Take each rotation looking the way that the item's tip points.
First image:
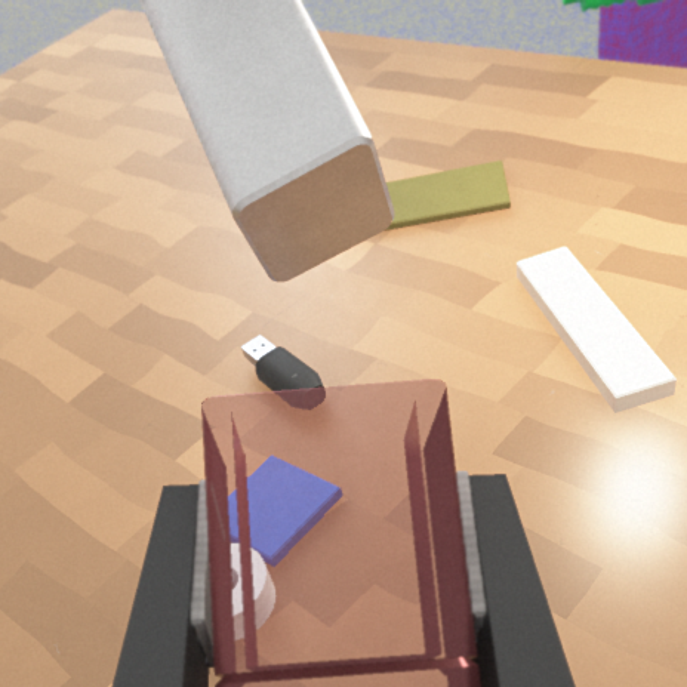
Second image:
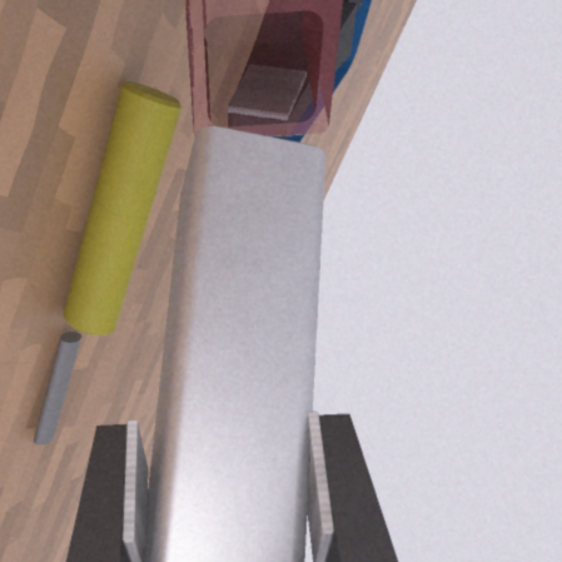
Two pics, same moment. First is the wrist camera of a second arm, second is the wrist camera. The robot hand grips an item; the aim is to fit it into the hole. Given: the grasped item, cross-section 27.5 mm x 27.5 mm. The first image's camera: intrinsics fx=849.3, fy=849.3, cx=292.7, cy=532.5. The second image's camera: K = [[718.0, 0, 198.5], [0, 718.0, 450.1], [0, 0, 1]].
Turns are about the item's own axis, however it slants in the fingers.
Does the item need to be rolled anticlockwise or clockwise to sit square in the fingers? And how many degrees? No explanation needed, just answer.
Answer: anticlockwise, 13°
